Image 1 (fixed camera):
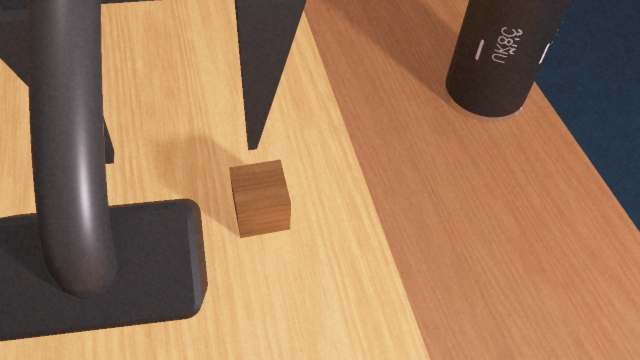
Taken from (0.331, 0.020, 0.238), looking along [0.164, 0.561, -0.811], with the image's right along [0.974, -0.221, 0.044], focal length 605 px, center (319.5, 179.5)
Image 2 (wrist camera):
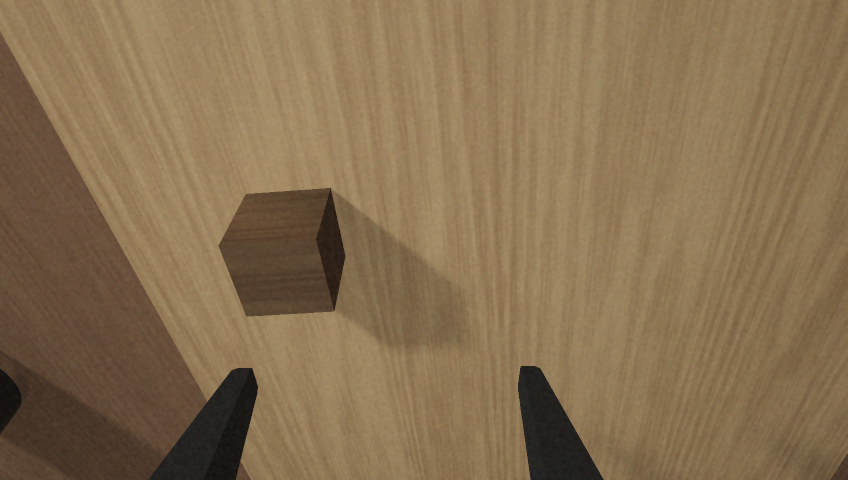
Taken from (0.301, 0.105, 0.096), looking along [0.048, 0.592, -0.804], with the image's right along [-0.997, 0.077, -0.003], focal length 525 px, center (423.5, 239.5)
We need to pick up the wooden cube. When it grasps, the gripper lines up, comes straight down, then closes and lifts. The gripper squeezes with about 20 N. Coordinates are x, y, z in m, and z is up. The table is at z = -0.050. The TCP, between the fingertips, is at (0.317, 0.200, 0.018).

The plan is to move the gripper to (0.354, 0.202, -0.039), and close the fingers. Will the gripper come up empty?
No.

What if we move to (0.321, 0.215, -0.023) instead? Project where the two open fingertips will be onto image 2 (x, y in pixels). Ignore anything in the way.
(289, 299) and (484, 297)

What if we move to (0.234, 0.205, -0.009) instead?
(591, 292) and (817, 290)
